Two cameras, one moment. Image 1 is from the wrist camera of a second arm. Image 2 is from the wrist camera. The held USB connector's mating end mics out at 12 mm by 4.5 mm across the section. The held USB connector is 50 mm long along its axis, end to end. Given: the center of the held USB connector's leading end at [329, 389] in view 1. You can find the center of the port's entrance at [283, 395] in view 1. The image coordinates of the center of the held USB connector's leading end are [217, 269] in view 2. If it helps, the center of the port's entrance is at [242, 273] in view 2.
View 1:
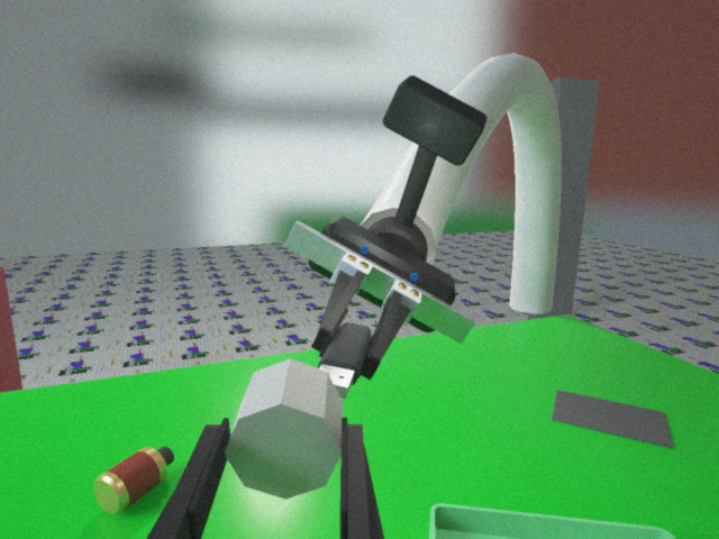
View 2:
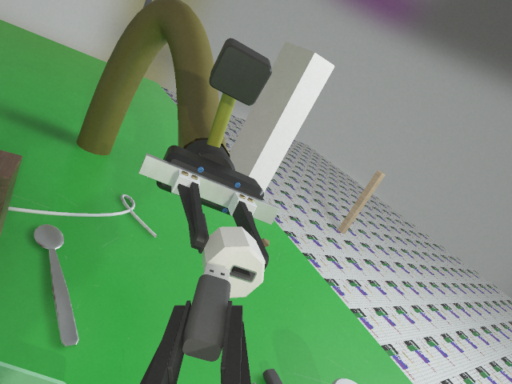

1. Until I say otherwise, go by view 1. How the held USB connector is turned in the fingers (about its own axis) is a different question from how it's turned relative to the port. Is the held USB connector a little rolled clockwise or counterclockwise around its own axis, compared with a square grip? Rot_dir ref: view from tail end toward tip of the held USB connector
clockwise
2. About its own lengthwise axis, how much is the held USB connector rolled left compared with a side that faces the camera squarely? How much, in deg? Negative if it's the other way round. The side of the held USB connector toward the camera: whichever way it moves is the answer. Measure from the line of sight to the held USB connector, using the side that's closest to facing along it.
15
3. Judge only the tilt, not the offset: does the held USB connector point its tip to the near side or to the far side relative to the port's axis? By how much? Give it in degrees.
3 deg to the near side
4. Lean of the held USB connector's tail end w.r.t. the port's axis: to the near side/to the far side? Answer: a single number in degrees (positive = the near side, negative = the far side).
-3
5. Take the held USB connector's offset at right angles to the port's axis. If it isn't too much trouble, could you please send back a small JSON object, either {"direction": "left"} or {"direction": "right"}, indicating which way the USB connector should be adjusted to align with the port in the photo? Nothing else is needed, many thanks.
{"direction": "left"}
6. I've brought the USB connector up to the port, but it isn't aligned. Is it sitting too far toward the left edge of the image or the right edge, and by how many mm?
The right edge, 14.5 mm
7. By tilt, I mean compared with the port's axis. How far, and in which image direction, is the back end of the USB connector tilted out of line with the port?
12° to the right
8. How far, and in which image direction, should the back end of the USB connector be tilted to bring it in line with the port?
12° to the left
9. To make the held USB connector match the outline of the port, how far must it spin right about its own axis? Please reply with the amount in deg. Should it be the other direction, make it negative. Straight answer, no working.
-8
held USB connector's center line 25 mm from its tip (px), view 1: [344, 357]
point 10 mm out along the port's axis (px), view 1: [287, 378]
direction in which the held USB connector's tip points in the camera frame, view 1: [-0.18, 0.25, -0.95]
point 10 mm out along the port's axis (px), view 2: [246, 285]
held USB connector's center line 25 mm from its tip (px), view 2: [210, 303]
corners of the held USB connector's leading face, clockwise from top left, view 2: [206, 262], [230, 269], [227, 277], [203, 270]
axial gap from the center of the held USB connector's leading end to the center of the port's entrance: 3.6 mm
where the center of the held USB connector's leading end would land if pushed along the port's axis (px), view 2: [216, 265]
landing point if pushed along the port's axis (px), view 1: [329, 396]
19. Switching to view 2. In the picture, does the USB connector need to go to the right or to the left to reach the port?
It needs to go to the right.
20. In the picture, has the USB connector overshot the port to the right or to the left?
It has overshot to the left.
